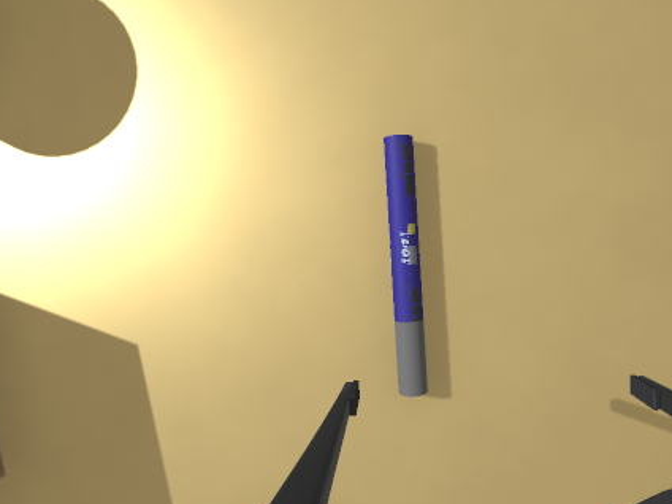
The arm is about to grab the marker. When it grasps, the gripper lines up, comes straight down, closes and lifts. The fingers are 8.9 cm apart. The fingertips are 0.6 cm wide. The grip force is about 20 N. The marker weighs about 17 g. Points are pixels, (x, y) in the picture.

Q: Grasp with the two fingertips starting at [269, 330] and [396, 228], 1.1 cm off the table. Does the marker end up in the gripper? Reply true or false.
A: false
